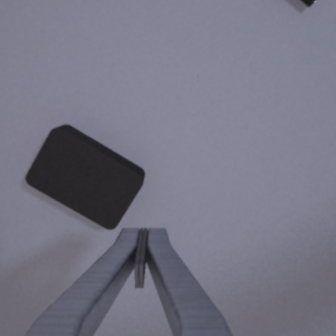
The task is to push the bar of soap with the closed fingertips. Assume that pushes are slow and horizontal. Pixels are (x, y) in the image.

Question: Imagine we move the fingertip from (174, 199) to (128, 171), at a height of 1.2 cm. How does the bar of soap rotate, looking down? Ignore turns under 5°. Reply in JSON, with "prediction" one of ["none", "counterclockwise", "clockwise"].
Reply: {"prediction": "counterclockwise"}
